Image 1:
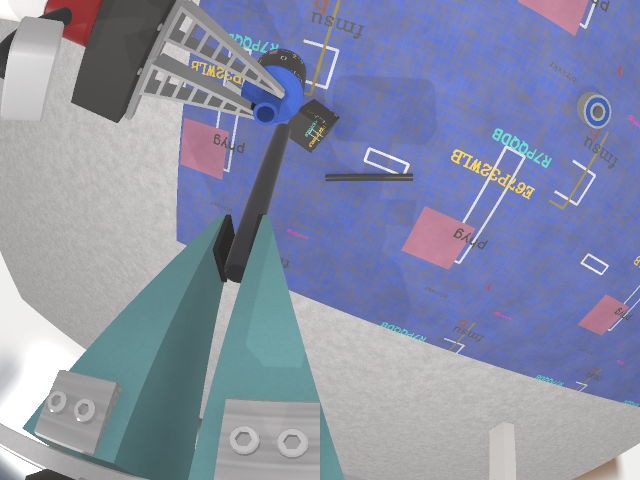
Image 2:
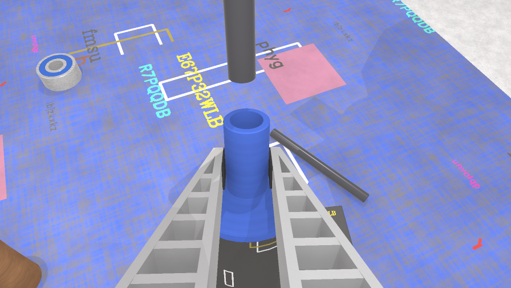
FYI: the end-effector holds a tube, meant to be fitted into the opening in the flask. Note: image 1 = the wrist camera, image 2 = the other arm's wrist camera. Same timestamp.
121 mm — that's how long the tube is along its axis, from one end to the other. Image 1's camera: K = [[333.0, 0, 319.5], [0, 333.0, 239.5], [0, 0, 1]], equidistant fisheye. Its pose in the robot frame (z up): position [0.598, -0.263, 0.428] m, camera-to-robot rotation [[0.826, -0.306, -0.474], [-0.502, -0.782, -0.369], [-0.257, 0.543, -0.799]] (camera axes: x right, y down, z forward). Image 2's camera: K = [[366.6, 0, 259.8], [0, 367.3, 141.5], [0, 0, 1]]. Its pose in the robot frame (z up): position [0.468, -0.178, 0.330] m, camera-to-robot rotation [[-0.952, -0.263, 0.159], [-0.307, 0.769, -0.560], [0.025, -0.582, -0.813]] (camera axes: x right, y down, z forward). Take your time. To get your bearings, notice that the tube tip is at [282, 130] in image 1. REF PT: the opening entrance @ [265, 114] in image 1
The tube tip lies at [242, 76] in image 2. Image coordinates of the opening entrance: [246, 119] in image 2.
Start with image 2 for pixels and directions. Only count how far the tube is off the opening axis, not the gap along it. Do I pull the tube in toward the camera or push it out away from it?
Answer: Pull it in toward the camera, 14.1 mm.
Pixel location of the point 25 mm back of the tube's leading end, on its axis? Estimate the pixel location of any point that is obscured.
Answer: [239, 9]
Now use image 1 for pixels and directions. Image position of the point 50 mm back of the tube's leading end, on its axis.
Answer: [269, 169]
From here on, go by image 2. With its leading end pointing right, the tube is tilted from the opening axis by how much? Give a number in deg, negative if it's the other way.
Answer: 1
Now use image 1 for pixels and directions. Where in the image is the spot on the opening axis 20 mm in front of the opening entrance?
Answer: [260, 127]
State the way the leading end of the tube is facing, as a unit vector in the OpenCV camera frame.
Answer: [0.04, -0.68, 0.74]
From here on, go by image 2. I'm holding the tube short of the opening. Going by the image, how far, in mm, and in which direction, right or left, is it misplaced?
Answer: 1.4 mm, left
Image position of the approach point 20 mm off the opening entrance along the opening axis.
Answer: [246, 67]
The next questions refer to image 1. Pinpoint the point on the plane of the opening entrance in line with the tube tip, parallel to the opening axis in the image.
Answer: [284, 123]
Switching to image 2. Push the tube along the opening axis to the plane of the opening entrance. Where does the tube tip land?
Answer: [242, 100]
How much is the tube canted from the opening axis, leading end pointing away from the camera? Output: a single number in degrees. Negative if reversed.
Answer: 4
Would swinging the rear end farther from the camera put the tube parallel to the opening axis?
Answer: yes
